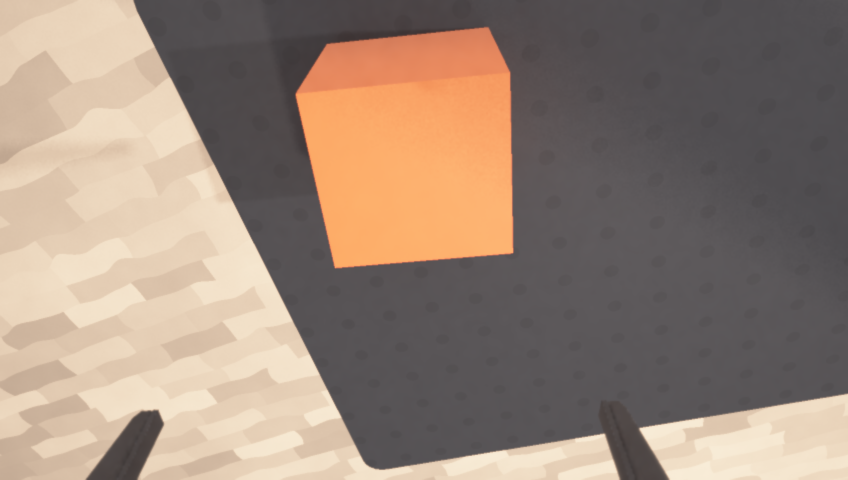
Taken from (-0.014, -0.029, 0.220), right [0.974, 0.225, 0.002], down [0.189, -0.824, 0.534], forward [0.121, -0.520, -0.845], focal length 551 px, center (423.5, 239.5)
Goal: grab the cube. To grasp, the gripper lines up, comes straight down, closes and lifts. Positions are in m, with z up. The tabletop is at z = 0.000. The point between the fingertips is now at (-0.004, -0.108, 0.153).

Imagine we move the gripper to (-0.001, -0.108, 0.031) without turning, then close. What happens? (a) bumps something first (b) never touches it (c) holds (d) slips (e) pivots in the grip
c

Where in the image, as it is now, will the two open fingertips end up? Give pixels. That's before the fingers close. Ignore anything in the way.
(303, 151) and (517, 145)

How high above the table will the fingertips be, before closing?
0.031 m

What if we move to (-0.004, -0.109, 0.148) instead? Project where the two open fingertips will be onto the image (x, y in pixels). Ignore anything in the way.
(173, 396) and (590, 388)

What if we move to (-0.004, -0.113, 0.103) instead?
(239, 274) and (540, 267)

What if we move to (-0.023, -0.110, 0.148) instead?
(66, 385) and (490, 377)

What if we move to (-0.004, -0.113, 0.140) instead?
(188, 379) and (572, 371)

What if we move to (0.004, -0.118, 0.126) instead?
(243, 353) and (583, 346)
